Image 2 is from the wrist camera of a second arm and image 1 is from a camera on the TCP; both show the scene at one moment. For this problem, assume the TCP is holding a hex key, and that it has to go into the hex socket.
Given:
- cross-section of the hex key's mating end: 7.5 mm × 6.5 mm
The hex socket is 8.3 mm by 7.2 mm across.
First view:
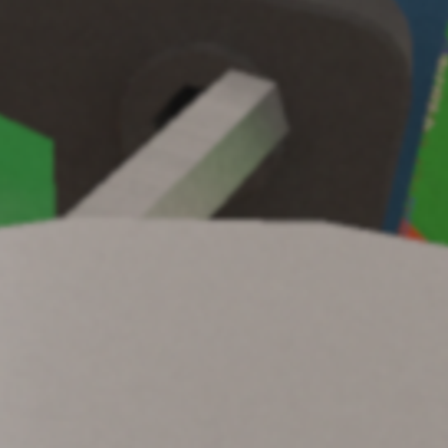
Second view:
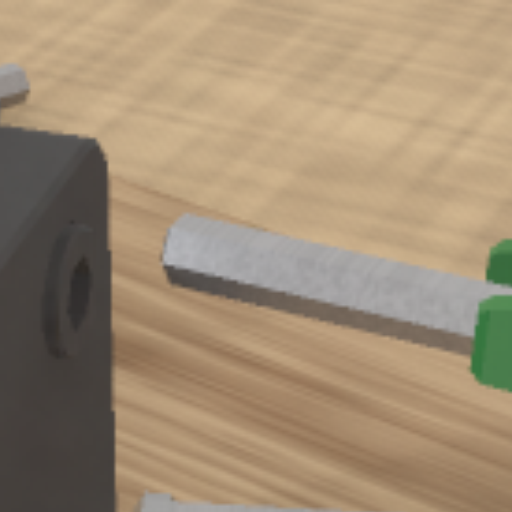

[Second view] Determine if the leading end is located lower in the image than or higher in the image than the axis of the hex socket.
Higher

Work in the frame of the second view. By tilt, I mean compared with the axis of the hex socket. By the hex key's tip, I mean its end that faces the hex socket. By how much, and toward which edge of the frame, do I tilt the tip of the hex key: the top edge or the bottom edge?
4° toward the bottom edge

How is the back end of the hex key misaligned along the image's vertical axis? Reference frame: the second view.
Tilted down

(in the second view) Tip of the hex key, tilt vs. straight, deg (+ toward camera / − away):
-9°

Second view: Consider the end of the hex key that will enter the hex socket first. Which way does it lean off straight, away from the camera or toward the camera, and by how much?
Away from the camera, 9°

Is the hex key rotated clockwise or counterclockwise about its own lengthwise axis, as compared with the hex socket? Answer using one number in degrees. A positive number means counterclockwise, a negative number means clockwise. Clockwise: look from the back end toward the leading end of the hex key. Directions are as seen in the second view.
-2
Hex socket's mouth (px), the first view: (200, 130)
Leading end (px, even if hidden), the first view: (244, 114)
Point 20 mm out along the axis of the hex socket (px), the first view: (177, 207)
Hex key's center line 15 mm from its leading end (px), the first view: (197, 161)
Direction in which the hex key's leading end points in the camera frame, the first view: [0.26, -0.08, 0.96]
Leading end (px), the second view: (174, 248)
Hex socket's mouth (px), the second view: (79, 293)
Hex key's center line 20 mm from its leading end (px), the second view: (344, 288)
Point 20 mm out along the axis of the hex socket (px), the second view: (255, 321)
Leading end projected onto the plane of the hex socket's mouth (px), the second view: (88, 235)
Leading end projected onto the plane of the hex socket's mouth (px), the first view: (252, 81)
